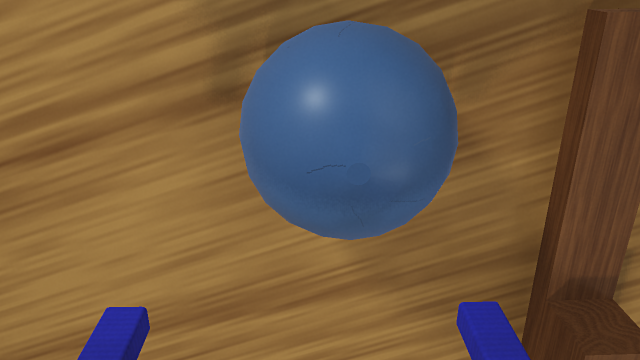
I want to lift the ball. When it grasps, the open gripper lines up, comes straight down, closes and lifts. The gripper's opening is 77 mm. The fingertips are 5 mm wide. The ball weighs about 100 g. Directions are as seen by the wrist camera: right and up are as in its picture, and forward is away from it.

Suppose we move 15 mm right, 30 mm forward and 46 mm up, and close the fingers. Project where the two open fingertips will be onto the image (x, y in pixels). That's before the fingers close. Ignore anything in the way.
(230, 140) and (476, 139)

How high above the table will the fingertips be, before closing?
41 mm

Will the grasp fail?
No.

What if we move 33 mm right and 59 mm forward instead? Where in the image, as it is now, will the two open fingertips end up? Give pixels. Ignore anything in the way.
(293, 272) and (500, 270)
